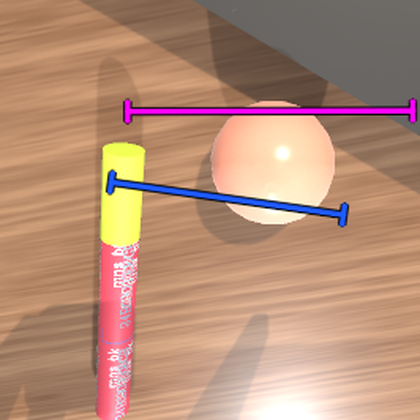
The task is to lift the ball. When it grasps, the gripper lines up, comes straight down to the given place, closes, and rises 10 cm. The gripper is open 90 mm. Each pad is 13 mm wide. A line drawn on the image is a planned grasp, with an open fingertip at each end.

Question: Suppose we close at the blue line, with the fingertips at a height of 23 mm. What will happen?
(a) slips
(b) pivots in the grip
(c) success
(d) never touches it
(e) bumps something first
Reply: a
